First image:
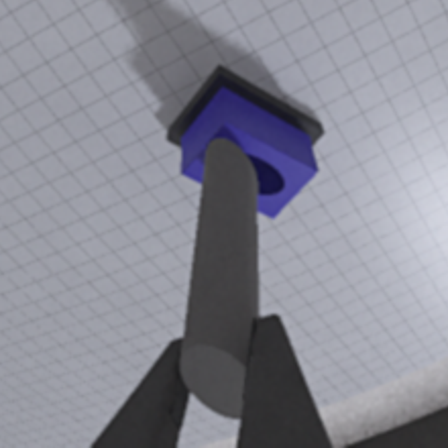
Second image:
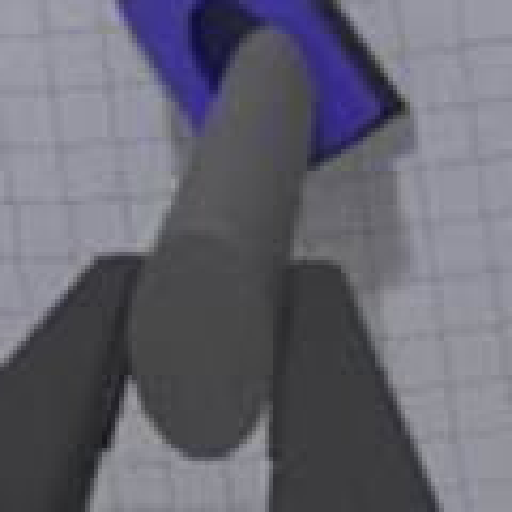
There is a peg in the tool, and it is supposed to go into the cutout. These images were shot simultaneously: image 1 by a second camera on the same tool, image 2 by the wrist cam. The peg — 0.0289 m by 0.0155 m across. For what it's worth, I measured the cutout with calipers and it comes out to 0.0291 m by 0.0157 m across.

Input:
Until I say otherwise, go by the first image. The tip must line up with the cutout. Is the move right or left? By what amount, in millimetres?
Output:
right, 6.6 mm
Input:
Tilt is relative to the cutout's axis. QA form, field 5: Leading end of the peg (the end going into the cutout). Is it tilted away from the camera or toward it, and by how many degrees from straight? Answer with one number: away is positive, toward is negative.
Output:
8°
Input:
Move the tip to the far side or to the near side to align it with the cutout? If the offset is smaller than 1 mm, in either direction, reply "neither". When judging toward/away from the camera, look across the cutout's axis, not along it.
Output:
far side
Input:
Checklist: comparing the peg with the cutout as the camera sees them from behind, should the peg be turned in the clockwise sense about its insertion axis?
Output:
No
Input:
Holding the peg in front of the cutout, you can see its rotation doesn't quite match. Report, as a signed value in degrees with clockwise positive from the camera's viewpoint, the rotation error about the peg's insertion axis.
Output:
+33 degrees
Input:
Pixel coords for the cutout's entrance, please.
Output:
(250, 174)
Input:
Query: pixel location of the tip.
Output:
(231, 172)
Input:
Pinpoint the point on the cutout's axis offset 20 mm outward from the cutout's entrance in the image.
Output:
(255, 210)
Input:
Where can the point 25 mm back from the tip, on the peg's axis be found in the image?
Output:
(229, 212)
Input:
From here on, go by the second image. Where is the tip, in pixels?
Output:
(269, 106)
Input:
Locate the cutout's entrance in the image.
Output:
(244, 66)
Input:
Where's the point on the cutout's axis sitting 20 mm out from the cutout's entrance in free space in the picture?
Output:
(230, 79)
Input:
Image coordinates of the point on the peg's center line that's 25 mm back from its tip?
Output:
(257, 150)
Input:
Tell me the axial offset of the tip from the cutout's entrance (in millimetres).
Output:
4.2 mm
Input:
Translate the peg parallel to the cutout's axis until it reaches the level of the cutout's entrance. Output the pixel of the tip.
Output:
(271, 103)
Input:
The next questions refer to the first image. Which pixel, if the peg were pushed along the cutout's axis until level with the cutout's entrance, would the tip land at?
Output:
(231, 165)
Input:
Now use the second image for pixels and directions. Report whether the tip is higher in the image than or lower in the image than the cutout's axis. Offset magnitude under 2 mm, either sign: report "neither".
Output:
lower
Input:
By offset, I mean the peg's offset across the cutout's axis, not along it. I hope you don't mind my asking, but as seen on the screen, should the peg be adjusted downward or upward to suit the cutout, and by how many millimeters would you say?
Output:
Upward, 6.7 mm
